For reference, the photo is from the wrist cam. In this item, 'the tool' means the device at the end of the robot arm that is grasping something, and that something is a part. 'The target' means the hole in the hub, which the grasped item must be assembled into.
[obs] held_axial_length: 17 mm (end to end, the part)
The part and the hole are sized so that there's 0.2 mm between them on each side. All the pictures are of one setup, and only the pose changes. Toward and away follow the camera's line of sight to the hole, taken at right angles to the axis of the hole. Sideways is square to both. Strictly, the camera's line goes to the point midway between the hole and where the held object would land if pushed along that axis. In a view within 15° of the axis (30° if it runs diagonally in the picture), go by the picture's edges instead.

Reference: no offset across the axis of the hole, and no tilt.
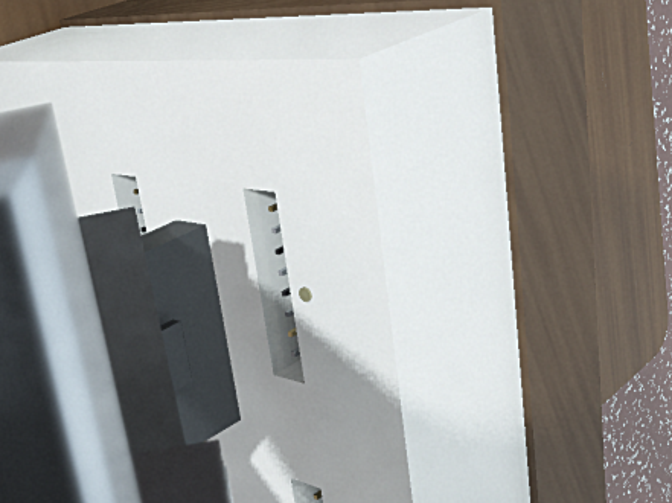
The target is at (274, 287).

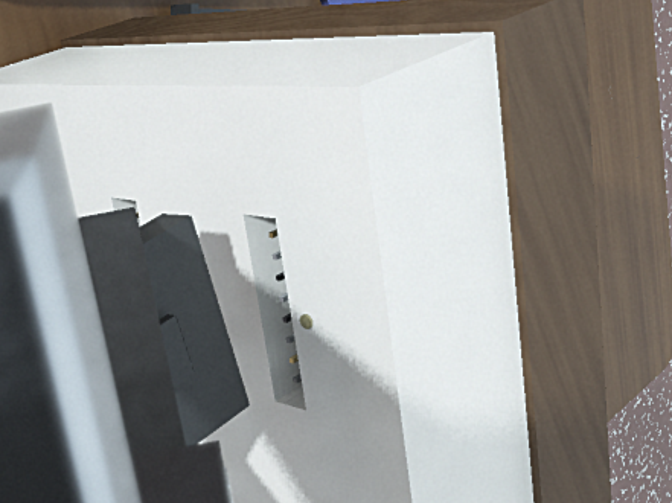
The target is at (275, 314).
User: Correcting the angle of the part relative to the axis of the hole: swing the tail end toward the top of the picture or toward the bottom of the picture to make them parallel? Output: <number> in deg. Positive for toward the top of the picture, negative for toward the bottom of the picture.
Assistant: 5
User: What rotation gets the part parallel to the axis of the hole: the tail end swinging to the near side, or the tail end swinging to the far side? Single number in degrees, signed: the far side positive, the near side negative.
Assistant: -2
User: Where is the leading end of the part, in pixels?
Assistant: (208, 310)
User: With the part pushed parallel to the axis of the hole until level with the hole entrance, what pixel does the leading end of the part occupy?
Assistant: (261, 283)

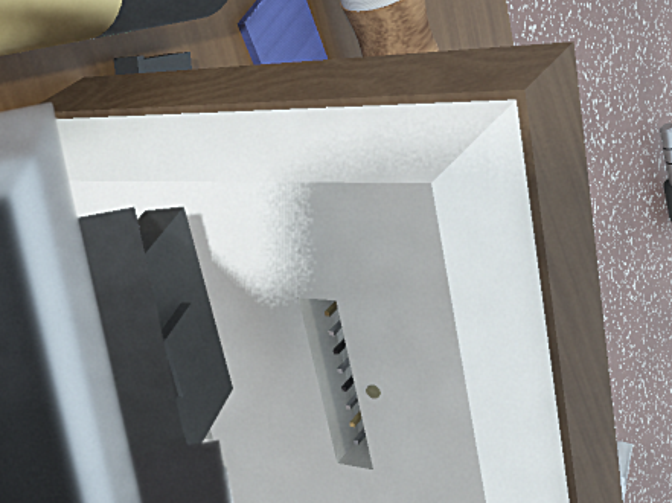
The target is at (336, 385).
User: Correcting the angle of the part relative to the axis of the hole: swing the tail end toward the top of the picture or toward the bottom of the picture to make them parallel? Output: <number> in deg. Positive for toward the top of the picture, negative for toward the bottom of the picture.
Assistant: 9
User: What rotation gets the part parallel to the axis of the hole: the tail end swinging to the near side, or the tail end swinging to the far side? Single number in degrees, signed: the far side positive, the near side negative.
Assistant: 12
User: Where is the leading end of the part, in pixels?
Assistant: (191, 301)
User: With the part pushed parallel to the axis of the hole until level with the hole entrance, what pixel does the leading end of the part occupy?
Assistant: (235, 262)

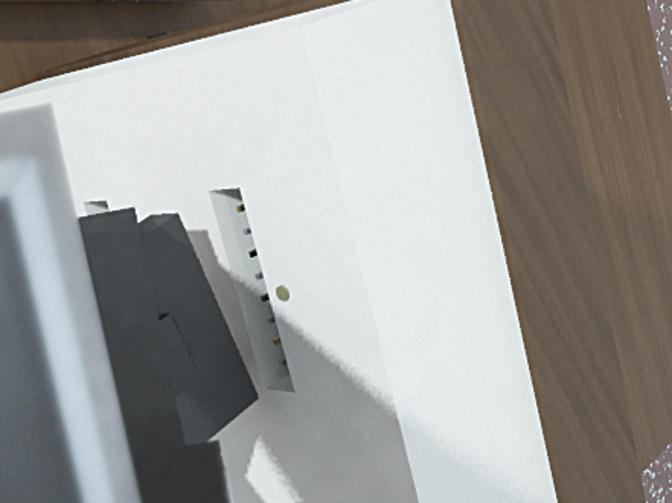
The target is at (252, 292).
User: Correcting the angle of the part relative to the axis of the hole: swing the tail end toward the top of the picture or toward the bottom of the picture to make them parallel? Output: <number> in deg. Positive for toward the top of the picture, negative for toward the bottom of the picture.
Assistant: 8
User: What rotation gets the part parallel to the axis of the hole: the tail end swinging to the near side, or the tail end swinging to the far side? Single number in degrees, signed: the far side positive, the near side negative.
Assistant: -4
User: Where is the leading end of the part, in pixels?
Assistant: (207, 306)
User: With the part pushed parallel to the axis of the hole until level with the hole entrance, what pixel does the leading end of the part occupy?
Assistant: (232, 293)

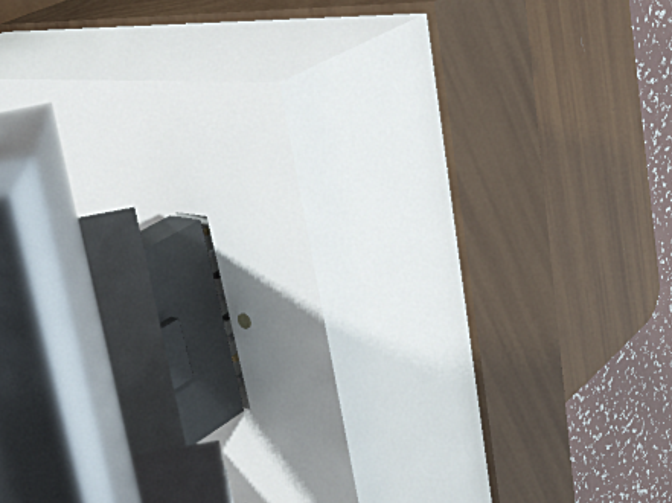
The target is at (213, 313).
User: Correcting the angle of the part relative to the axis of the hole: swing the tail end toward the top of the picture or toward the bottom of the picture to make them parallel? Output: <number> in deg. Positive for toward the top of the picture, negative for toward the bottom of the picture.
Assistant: 0
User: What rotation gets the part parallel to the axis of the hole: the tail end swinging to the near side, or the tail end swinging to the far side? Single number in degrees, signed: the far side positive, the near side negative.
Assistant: 0
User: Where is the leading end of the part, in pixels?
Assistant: (209, 314)
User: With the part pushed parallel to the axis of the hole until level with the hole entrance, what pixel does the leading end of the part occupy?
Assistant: (213, 312)

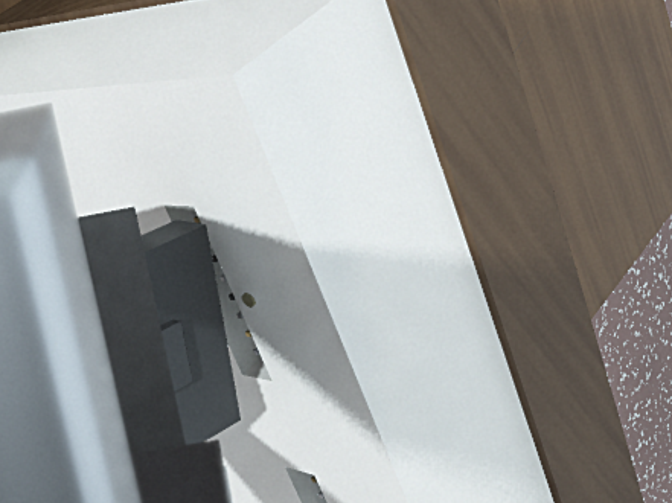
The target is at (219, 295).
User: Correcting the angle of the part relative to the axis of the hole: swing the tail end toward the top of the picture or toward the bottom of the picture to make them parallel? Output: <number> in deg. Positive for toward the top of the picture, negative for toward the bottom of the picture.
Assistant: -11
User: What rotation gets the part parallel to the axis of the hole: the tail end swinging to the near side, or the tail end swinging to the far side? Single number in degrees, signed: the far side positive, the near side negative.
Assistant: 8
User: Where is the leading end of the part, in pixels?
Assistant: (210, 320)
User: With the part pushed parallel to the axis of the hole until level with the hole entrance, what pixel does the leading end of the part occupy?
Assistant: (230, 303)

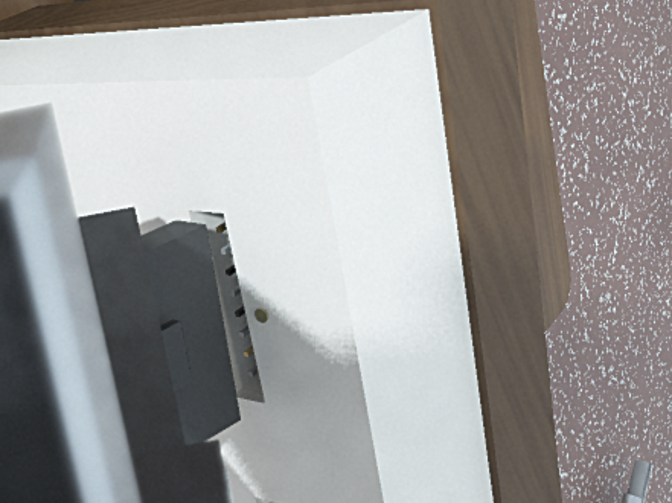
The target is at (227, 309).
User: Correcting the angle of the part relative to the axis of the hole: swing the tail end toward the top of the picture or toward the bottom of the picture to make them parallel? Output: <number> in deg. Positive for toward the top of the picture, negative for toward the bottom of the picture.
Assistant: -7
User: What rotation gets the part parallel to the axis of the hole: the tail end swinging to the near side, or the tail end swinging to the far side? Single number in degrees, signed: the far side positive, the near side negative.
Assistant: -3
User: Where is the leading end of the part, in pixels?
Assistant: (210, 320)
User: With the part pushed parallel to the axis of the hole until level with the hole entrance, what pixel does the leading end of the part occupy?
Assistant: (226, 309)

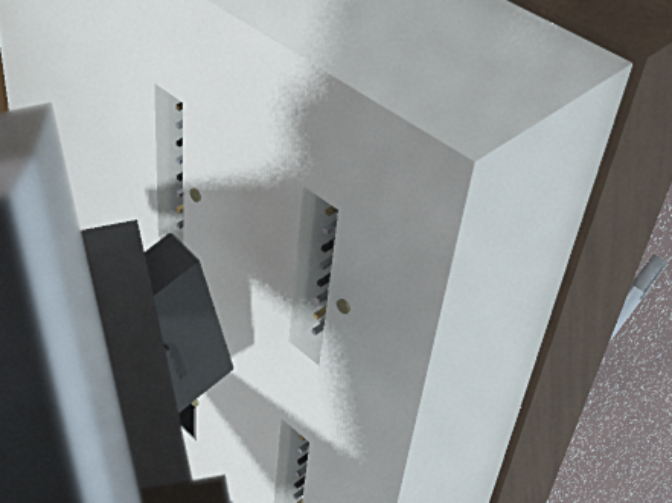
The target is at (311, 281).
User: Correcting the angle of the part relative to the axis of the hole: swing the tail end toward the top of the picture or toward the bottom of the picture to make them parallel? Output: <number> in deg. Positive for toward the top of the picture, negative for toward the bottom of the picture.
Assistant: 6
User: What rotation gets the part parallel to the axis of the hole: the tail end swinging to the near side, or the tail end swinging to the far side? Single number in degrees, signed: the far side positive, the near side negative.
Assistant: -16
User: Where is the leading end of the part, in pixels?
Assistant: (205, 304)
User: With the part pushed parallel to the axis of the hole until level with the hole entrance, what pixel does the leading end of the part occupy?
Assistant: (281, 257)
